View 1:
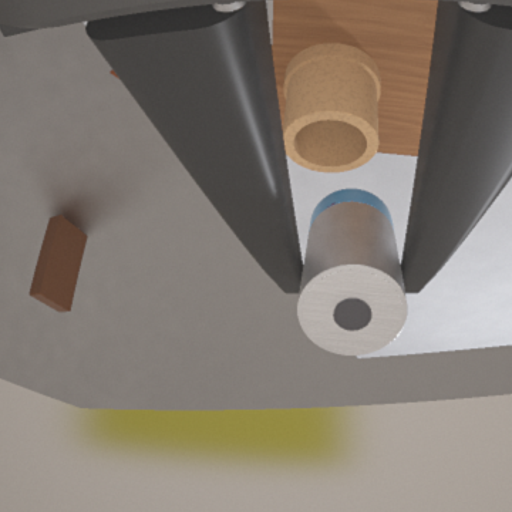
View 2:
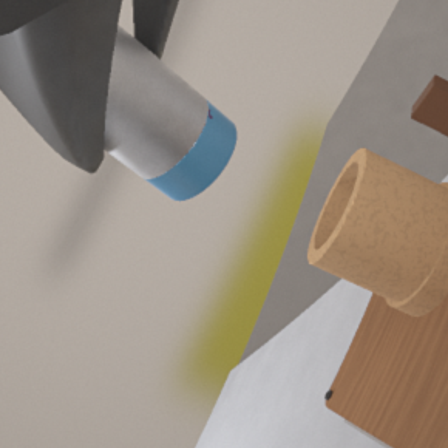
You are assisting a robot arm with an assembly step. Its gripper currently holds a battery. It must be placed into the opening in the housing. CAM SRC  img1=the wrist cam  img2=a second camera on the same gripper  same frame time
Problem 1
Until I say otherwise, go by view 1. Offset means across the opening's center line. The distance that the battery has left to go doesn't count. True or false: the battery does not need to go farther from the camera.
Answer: False
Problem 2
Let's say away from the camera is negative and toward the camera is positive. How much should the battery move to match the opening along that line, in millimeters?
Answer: -9.7 mm
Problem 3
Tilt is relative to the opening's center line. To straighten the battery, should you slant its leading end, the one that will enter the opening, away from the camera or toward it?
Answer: toward
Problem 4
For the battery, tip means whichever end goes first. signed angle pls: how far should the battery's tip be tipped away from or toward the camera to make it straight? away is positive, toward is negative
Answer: -33.9°
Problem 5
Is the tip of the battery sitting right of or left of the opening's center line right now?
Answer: right
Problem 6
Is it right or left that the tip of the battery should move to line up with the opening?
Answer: left
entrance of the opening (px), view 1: [330, 144]
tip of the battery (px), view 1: [351, 226]
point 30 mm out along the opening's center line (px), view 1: [328, 197]
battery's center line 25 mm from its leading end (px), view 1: [351, 256]
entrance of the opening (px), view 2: [335, 205]
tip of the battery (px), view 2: [200, 159]
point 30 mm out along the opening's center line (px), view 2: [261, 170]
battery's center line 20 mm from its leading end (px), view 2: [158, 125]
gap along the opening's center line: 50.7 mm
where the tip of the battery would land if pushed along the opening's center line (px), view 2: [335, 222]
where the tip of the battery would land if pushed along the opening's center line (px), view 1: [351, 131]
